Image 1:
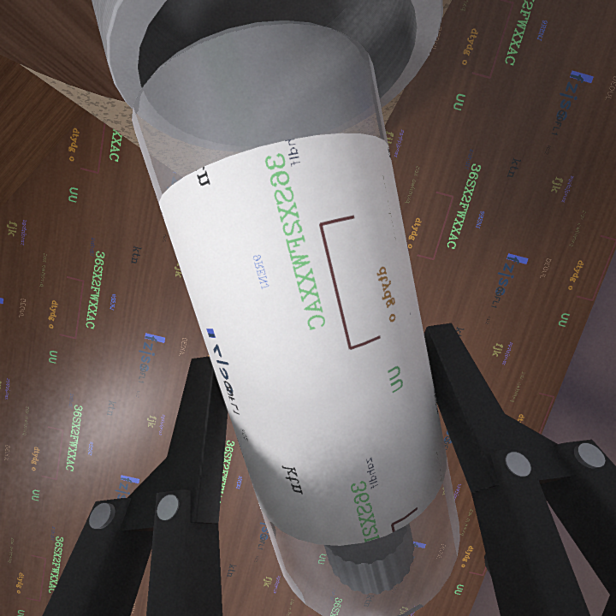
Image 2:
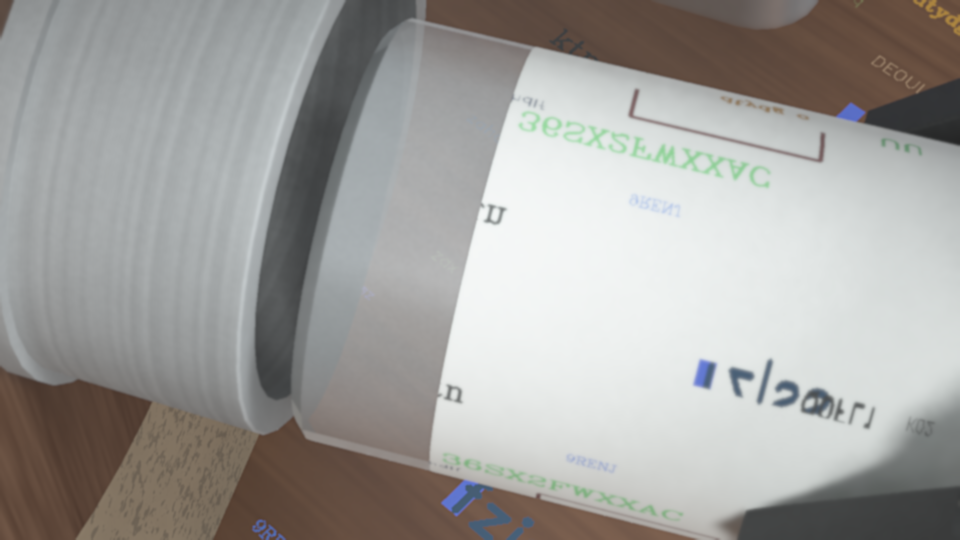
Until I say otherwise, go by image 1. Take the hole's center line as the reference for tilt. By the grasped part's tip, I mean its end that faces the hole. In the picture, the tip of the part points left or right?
left
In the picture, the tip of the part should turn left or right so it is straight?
right
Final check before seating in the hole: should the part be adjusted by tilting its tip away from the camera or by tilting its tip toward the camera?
It should be adjusted by tilting its tip 2° away from the camera.
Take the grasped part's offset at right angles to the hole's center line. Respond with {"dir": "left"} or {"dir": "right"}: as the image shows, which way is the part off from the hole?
{"dir": "left"}
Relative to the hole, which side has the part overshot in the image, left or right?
Left
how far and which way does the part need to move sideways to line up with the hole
7.8 mm right
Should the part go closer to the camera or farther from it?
Closer
